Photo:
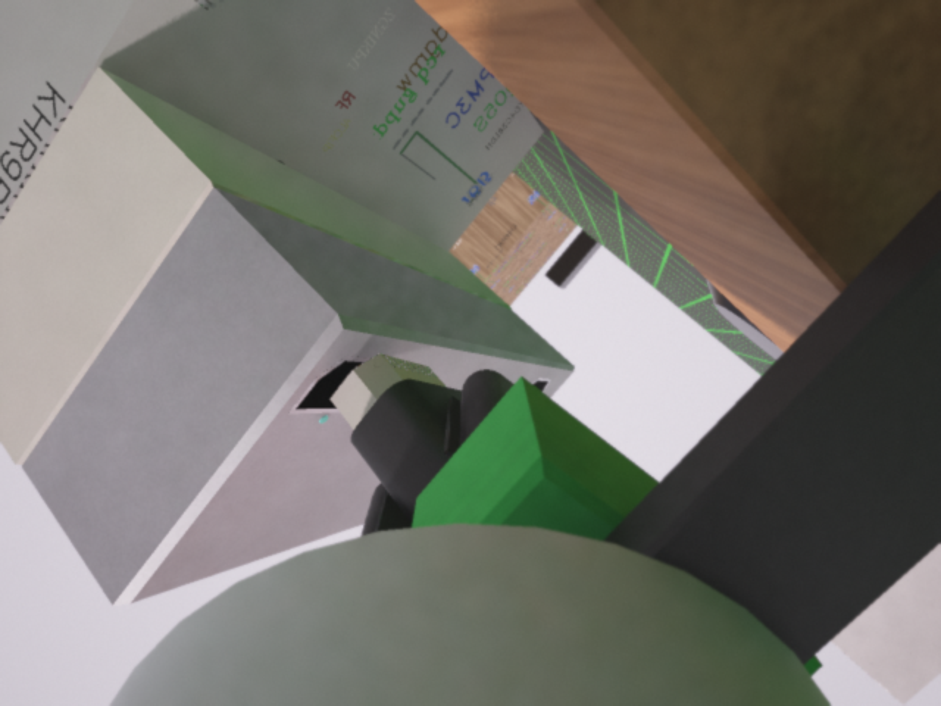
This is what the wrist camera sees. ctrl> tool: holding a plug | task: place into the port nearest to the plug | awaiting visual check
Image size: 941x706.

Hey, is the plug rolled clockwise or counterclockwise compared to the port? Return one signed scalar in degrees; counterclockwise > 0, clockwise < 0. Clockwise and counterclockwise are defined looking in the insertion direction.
1.2
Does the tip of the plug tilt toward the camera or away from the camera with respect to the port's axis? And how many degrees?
Away, 9.2°
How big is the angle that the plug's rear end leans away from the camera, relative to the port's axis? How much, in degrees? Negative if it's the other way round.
-9.2
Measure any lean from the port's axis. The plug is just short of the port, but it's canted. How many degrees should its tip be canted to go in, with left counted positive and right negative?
+3.7°
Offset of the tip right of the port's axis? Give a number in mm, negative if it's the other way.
5.9
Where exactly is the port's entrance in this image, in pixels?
[349, 385]
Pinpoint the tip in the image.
[386, 382]
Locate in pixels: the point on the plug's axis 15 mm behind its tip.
[430, 434]
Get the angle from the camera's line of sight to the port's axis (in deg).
66.1°
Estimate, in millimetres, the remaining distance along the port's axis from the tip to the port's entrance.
4.8 mm
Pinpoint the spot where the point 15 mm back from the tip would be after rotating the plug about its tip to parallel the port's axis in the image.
[437, 434]
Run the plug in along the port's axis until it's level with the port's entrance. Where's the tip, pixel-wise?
[371, 366]
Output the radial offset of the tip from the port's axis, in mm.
5.9 mm
